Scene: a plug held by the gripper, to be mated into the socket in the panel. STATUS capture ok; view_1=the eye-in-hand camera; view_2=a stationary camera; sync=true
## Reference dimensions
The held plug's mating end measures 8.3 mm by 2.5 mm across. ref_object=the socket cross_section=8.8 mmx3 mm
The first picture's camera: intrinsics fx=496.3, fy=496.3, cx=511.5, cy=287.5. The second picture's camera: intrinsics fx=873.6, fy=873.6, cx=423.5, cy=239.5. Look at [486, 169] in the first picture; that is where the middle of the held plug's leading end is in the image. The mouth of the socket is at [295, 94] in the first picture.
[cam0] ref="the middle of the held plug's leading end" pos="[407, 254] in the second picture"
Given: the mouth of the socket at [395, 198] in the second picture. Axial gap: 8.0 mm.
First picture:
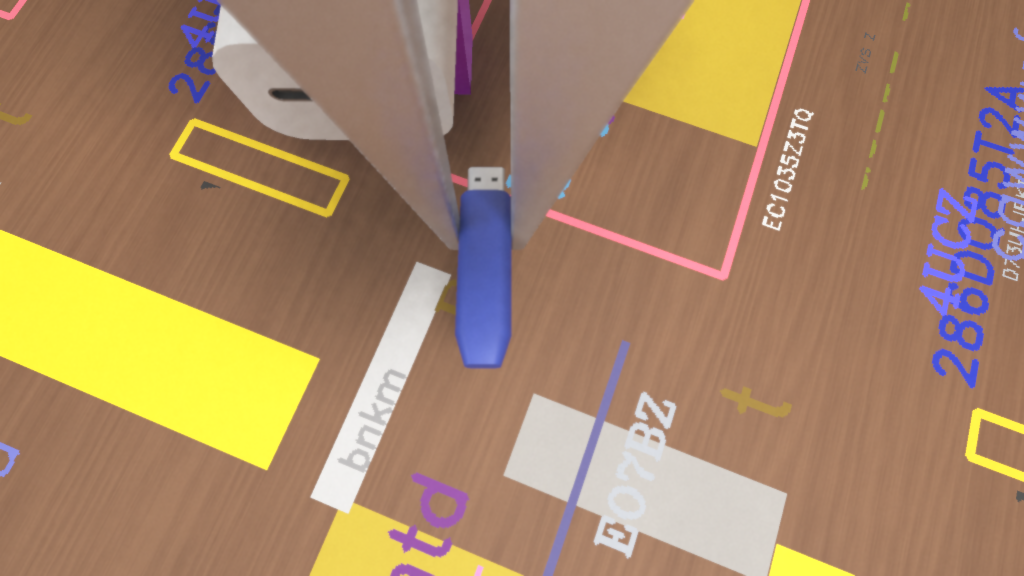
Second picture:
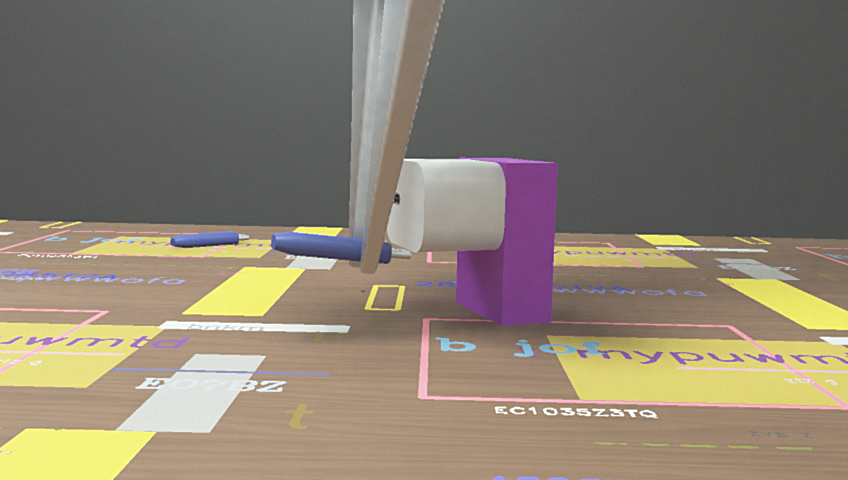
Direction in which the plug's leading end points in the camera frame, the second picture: [0.93, 0.09, 0.36]
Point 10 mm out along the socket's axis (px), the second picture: [369, 198]

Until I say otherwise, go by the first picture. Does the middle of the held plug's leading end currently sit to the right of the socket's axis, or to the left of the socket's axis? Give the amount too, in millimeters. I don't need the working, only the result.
Right, 39.5 mm

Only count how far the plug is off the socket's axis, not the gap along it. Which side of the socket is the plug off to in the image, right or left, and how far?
Right, 39.5 mm

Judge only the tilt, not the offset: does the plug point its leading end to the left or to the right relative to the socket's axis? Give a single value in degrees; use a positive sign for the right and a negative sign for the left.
1

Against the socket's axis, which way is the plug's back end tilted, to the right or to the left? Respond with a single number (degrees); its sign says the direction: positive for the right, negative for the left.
-1
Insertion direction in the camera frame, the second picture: [0.94, -0.02, 0.34]

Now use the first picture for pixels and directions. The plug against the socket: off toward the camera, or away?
away

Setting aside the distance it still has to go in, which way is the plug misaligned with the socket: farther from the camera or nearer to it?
Farther
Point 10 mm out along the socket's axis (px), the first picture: [289, 141]
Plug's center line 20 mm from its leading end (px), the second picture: [347, 248]
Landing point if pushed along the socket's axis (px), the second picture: [430, 253]

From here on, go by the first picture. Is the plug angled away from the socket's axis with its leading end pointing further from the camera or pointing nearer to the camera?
Further

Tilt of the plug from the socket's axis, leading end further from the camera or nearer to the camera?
Further
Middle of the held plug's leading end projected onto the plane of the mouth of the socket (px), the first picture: [487, 136]
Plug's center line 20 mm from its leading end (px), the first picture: [485, 252]
